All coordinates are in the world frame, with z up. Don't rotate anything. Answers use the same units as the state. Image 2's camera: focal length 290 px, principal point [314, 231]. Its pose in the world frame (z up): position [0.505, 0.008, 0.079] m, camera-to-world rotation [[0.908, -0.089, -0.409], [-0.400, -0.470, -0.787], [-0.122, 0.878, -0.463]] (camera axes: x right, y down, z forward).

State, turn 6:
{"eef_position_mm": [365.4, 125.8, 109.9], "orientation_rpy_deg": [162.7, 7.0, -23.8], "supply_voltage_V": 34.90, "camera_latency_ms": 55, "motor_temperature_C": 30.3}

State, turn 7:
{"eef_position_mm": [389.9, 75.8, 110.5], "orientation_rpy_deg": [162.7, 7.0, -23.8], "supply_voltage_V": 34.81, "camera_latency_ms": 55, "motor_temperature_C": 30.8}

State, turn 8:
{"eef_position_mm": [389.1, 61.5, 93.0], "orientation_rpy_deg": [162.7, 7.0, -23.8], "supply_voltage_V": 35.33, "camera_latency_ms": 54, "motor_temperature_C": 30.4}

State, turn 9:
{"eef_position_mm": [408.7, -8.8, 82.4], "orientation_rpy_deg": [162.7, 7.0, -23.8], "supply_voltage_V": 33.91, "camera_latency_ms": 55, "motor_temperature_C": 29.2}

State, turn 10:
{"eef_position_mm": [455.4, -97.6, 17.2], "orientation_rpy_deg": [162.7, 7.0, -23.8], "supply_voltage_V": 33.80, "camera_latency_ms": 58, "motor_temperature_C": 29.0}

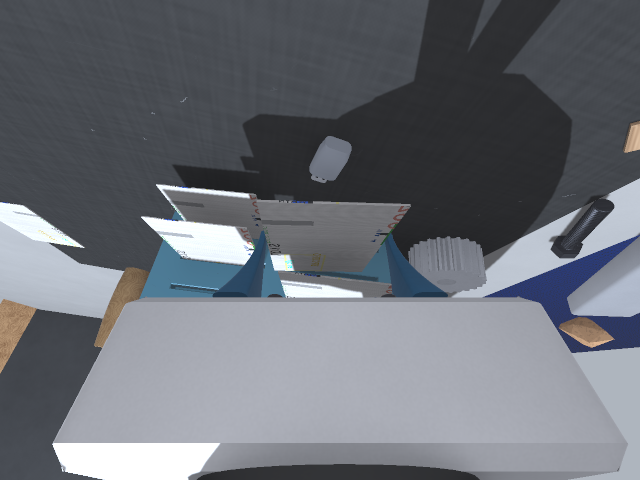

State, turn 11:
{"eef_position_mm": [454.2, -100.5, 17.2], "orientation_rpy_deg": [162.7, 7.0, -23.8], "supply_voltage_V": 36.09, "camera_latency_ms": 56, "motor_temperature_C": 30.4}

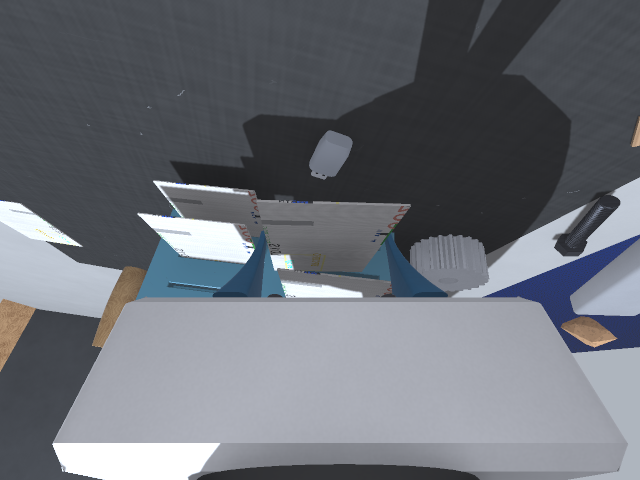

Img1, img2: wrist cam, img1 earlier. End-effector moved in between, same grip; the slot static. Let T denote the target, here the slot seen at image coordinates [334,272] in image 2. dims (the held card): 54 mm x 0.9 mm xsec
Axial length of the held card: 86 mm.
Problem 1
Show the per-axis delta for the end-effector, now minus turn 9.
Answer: [45.5, -91.7, -65.2]
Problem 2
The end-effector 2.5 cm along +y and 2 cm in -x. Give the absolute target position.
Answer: [434.2, -75.5, 17.2]
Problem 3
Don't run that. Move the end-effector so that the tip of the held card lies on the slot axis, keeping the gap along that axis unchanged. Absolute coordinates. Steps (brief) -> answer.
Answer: Now at [454.2, -100.5, 17.2]
Move by [9.3, -4.1, -1.1]
x: 454.2 + 9.3 = 463.5
y: -100.5 - 4.1 = -104.6
z: 17.2 - 1.1 = 16.1
Answer: [463.5, -104.6, 16.1]
